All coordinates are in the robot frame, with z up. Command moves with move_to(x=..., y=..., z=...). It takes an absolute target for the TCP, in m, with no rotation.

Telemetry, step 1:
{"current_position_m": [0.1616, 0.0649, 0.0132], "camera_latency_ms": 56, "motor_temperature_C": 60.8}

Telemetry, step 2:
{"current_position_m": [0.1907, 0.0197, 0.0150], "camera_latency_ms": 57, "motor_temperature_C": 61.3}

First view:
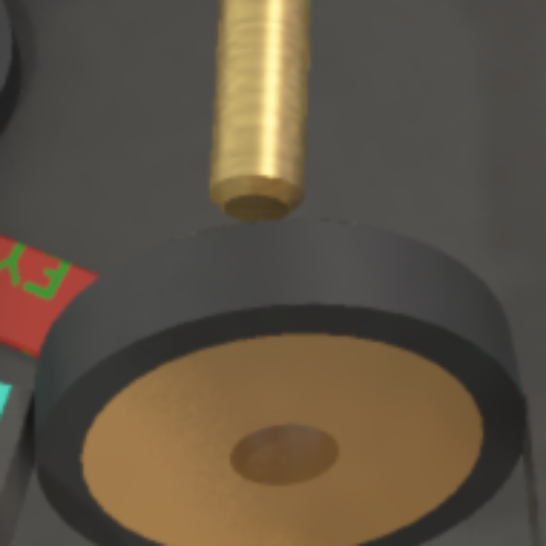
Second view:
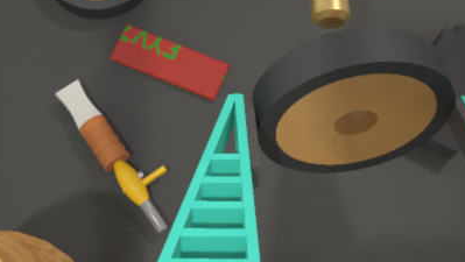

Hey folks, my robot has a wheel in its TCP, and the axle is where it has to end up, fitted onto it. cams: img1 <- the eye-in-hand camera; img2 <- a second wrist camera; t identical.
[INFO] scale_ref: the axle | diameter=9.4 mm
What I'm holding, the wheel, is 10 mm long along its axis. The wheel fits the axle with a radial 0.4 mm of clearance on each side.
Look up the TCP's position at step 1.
[0.1616, 0.0649, 0.0132]
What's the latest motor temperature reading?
61.3 C
